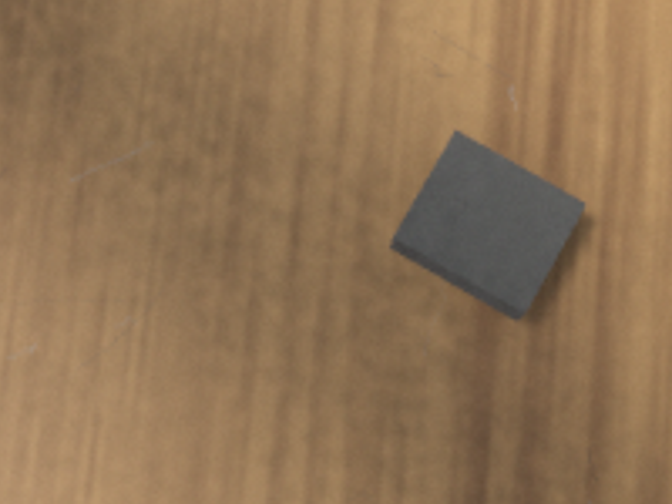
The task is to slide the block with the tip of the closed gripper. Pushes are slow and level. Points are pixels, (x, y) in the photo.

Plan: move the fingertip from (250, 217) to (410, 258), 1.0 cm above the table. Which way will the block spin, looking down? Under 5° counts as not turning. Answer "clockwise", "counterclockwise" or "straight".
counterclockwise
